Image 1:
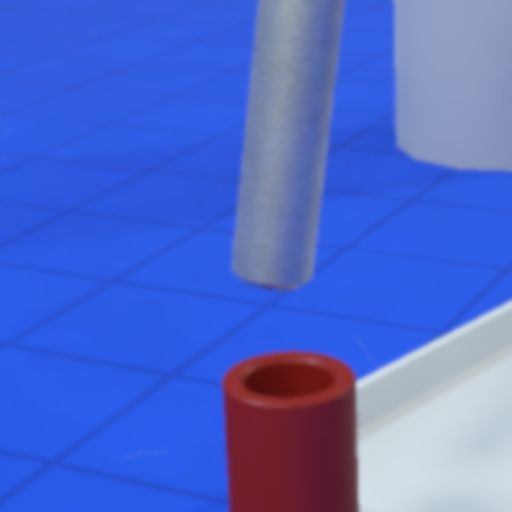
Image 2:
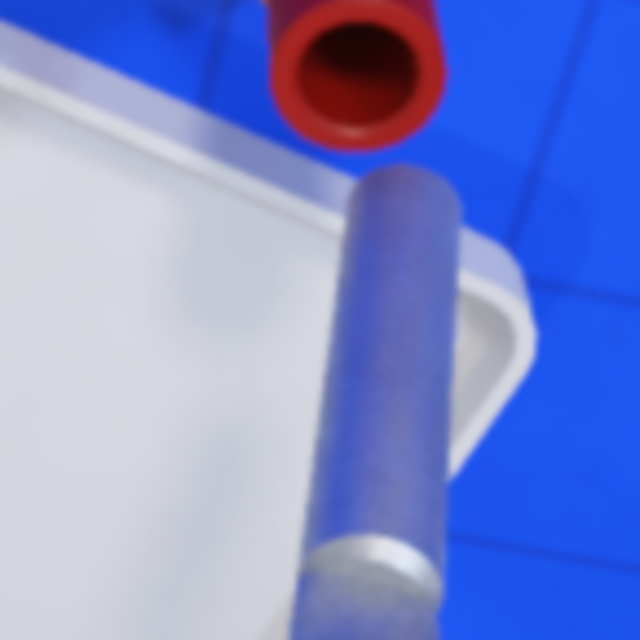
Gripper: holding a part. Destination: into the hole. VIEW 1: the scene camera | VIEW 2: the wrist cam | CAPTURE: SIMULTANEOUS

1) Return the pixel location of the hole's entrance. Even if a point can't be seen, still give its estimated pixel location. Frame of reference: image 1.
(288, 376)
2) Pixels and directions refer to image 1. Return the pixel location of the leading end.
(270, 279)
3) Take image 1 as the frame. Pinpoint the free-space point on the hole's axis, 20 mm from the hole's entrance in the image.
(283, 241)
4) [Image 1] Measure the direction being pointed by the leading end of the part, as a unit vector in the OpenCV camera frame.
[-0.10, 0.95, 0.28]
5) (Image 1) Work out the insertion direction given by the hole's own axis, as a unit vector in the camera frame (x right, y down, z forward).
[0.04, 0.95, 0.31]
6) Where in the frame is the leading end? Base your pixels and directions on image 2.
(404, 204)
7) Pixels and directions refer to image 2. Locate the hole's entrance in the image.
(358, 78)
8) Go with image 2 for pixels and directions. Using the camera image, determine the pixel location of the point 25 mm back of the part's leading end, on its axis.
(388, 375)
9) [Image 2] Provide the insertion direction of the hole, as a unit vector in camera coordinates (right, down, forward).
[-0.01, -0.39, 0.92]
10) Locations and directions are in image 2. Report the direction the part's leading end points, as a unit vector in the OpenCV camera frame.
[0.12, -0.45, 0.88]
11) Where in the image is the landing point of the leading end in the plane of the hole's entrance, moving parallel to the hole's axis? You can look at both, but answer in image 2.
(396, 145)
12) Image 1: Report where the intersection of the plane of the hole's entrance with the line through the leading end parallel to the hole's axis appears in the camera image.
(274, 351)
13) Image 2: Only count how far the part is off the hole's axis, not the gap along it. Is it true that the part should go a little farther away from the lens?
No
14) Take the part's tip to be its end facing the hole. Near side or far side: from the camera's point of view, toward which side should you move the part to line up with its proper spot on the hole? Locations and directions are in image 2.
Near side
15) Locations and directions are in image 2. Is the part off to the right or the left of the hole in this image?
The right
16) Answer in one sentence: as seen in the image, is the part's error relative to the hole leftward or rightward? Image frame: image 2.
Its error is rightward.
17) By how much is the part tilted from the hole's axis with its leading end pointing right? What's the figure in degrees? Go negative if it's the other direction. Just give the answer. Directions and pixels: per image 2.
8
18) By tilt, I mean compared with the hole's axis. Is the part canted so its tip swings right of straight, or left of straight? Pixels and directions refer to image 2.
Right
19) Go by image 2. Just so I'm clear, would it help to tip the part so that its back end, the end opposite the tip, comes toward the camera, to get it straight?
Yes
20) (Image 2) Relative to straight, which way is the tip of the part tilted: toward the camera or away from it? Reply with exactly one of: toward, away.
toward
